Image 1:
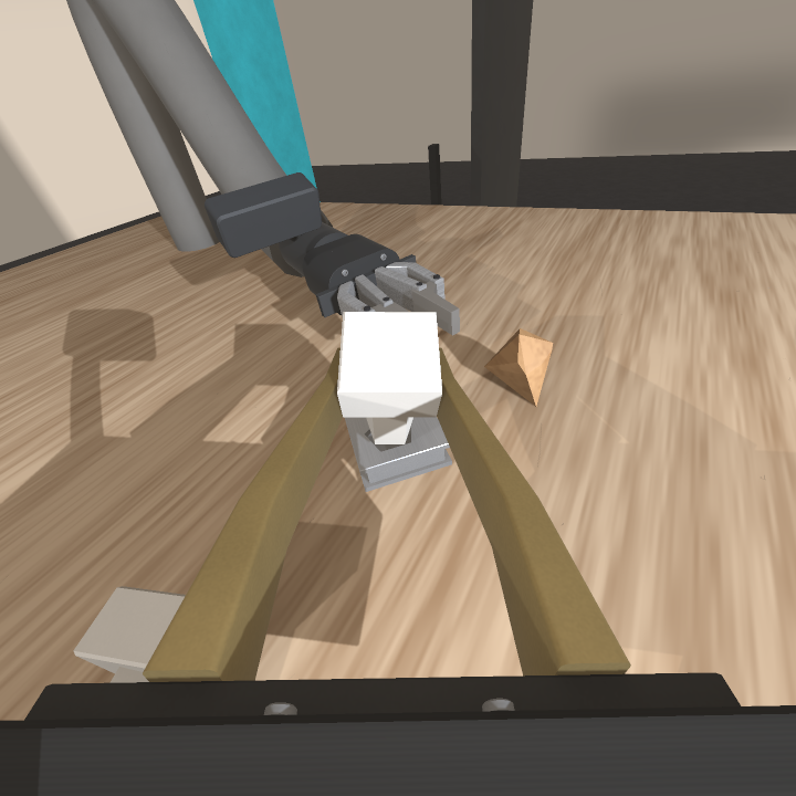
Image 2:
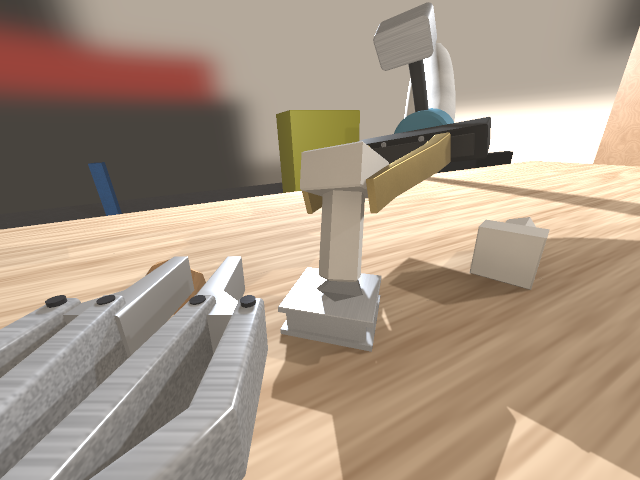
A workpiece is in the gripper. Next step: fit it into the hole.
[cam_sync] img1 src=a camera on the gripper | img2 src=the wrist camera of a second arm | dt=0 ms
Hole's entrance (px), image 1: [390, 432]
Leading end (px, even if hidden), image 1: [389, 426]
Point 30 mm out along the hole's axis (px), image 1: [382, 391]
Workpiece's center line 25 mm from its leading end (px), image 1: [389, 405]
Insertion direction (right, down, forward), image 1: [0.12, 0.75, 0.65]
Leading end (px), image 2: [340, 278]
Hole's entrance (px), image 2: [340, 287]
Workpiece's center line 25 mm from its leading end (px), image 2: [342, 236]
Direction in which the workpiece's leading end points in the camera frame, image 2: [-0.05, 1.00, 0.01]
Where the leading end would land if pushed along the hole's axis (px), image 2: [340, 286]
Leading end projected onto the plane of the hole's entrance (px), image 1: [391, 433]
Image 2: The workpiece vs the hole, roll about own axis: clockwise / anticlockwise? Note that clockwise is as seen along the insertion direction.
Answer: Clockwise
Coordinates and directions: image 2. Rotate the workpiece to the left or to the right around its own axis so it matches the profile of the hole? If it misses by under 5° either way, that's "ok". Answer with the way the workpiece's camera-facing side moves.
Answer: Right
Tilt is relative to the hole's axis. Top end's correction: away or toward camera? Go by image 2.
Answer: toward
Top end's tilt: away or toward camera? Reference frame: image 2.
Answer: away
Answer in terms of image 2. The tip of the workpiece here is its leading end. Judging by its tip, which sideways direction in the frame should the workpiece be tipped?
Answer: Right
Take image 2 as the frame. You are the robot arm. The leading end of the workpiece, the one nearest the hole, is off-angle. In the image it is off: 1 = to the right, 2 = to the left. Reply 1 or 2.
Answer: 2
